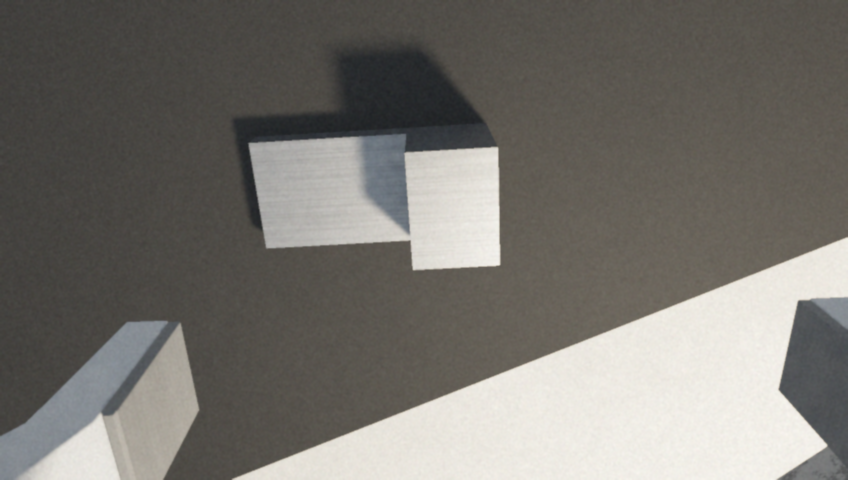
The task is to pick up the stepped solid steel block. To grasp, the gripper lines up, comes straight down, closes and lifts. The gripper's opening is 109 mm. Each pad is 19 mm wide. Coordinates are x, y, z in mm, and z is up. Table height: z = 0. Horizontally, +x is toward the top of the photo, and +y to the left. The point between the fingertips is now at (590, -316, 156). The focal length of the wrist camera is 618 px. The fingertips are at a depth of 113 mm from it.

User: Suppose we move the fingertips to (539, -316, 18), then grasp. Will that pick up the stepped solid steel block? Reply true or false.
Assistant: false

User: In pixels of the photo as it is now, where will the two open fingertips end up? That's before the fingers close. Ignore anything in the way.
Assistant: (320, 282) and (579, 273)

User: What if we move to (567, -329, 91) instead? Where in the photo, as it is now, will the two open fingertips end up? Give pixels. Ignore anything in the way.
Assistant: (320, 307) and (692, 294)

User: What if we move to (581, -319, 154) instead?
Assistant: (218, 402) and (786, 382)

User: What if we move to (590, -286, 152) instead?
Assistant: (42, 354) and (619, 334)

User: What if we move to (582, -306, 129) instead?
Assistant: (193, 329) and (670, 312)

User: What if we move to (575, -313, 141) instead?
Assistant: (211, 386) and (720, 369)
